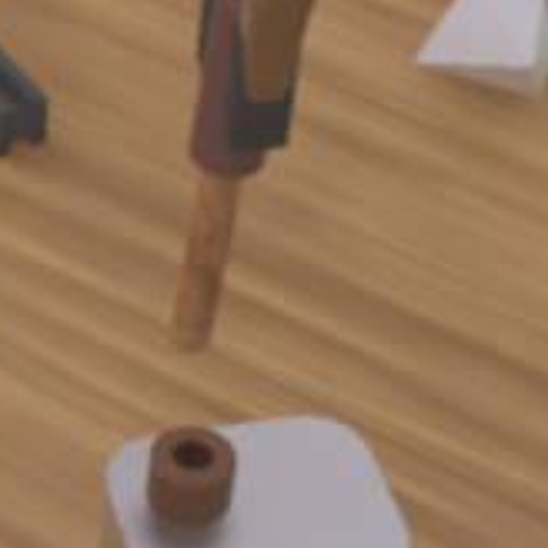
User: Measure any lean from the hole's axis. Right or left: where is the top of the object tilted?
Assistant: right
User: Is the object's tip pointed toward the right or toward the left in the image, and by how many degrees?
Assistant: Toward the left, 3°
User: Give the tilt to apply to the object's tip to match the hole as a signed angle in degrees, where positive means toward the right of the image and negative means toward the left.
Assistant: +3°
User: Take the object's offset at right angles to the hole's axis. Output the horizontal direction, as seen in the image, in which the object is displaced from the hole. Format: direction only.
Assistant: left
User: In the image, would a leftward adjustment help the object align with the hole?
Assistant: No
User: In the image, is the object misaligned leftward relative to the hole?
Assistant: Yes
